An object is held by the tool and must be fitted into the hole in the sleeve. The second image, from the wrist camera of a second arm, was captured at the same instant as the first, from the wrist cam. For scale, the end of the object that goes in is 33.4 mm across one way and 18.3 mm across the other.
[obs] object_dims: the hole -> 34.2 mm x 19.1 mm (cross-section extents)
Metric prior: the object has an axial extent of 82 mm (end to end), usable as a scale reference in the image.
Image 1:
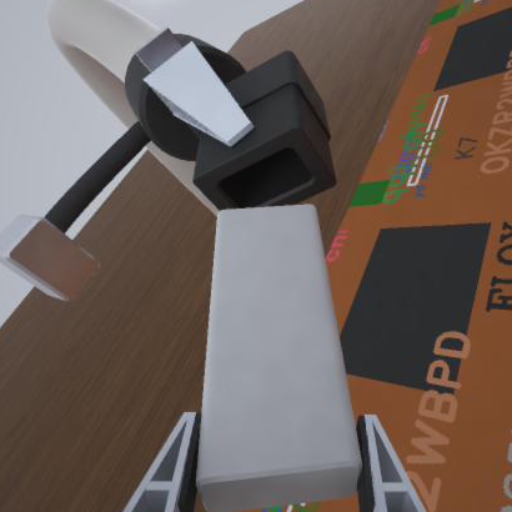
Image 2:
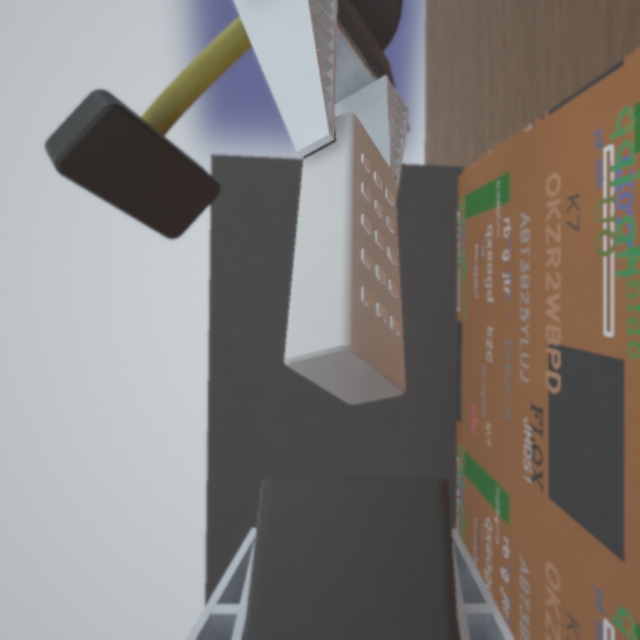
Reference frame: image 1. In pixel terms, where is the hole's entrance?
(266, 182)
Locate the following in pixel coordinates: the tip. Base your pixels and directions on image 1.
(268, 225)
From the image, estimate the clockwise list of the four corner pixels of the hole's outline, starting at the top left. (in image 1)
(216, 184), (291, 147), (315, 180), (243, 214)
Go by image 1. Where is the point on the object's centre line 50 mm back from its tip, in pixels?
(274, 354)
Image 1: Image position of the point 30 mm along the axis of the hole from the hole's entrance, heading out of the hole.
(267, 237)
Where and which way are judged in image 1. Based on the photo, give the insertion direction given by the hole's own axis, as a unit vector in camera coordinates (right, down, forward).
[-0.09, -0.64, 0.76]
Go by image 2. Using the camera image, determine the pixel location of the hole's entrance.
(355, 497)
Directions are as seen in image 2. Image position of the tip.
(349, 380)
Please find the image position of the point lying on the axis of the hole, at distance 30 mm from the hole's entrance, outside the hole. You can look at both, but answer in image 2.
(359, 367)
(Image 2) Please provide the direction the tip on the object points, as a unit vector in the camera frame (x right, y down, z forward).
[0.02, 0.83, -0.56]
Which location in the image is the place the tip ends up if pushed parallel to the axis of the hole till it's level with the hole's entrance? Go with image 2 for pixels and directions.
(344, 499)
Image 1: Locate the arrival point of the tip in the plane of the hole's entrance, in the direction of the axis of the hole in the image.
(267, 176)
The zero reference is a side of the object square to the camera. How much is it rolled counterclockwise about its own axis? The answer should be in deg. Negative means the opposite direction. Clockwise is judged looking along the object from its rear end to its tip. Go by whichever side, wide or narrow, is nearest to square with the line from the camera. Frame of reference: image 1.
1
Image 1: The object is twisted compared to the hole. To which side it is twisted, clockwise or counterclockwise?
Clockwise
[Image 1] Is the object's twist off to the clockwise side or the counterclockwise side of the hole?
clockwise
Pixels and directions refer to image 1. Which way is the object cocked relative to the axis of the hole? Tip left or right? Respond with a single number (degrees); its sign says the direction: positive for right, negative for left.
-1
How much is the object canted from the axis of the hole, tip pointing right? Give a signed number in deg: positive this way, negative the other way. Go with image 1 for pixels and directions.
-1
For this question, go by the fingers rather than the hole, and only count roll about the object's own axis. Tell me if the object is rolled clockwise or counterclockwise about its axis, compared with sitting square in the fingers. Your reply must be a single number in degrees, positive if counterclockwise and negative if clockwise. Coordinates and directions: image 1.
3
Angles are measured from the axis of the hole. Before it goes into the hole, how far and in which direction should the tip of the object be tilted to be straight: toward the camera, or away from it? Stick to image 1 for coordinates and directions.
2° toward the camera
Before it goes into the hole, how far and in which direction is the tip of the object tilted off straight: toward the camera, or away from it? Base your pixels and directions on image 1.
2° away from the camera
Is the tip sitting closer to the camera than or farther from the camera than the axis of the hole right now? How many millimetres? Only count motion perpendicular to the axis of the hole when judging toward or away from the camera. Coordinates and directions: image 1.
Closer, 3.0 mm
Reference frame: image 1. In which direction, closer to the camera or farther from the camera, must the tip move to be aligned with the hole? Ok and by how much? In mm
Farther, 3.0 mm
